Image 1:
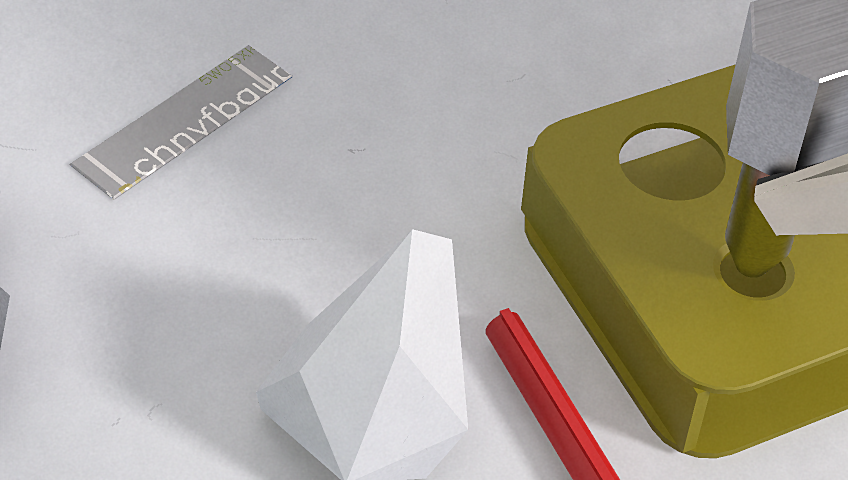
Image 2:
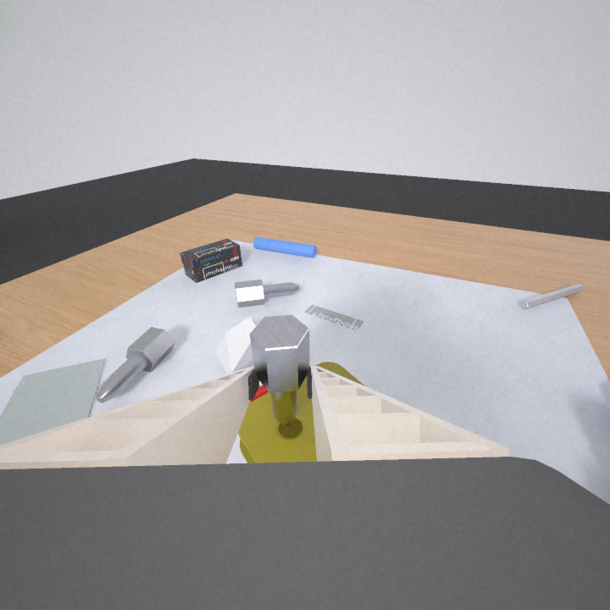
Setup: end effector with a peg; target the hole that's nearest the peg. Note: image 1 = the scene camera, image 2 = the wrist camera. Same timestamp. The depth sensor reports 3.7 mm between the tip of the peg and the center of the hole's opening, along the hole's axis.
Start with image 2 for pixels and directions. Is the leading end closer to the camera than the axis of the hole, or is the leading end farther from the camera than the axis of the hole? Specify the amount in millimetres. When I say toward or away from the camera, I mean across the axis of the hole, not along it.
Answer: farther, 1.2 mm
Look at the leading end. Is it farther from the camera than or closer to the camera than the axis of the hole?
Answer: farther
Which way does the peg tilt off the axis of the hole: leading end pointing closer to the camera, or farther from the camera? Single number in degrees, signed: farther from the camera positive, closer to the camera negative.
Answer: 0
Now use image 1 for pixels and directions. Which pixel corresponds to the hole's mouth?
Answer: (753, 268)
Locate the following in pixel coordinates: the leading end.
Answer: (751, 265)
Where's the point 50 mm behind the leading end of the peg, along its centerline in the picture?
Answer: (799, 89)
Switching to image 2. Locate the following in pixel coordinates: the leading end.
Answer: (285, 420)
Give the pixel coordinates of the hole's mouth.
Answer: (290, 426)
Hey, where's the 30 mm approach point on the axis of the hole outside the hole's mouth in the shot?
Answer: (288, 390)
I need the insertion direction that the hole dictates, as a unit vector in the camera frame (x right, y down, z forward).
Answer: [0.01, 0.83, 0.56]
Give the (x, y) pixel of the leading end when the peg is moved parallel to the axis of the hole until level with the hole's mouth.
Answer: (286, 424)
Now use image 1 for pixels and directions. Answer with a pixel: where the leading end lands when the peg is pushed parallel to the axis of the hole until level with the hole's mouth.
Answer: (748, 277)
